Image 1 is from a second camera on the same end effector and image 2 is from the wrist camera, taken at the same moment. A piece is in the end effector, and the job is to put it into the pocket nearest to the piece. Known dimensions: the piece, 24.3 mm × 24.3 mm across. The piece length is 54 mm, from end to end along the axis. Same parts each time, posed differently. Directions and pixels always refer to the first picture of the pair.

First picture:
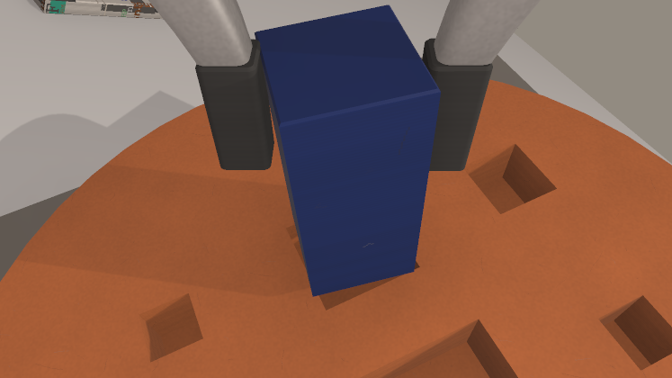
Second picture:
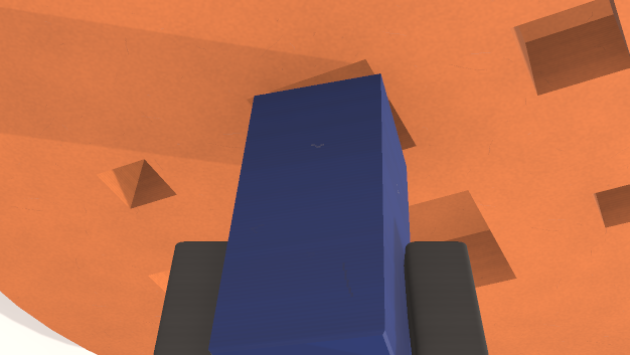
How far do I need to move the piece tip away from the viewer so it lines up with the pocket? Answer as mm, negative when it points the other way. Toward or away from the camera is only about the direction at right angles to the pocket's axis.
0.0

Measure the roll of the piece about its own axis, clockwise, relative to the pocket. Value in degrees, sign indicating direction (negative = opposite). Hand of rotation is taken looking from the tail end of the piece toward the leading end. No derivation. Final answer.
11

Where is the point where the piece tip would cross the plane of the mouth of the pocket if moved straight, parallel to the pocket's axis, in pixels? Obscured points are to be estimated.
(350, 246)

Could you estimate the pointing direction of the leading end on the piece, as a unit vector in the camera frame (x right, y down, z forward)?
[0.08, 0.60, 0.80]

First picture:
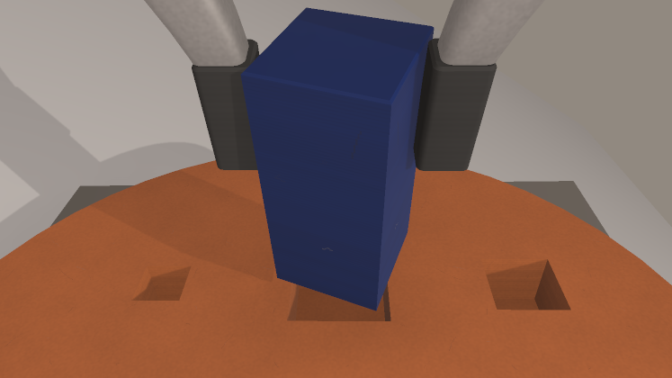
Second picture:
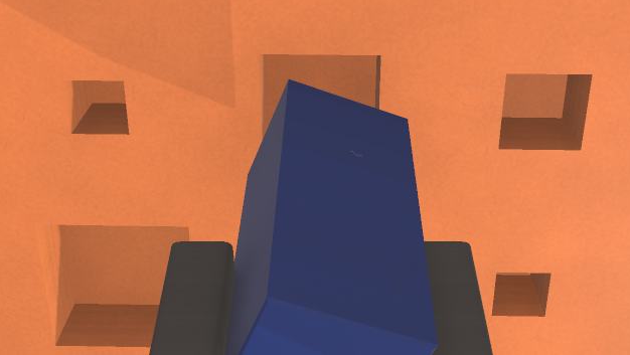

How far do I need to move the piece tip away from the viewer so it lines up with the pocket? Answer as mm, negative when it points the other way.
2.2

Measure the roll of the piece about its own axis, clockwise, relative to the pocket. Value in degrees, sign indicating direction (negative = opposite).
21

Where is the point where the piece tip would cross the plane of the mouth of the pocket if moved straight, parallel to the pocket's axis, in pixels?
(345, 289)

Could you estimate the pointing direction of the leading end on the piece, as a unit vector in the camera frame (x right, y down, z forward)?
[0.04, 0.69, 0.72]
